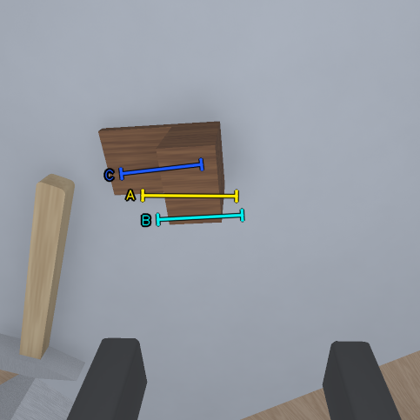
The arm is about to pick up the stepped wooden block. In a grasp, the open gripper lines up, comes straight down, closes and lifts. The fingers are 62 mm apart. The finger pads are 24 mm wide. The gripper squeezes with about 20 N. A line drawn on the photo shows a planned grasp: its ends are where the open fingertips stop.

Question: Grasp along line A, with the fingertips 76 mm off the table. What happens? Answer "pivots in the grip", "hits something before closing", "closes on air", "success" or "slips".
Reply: closes on air
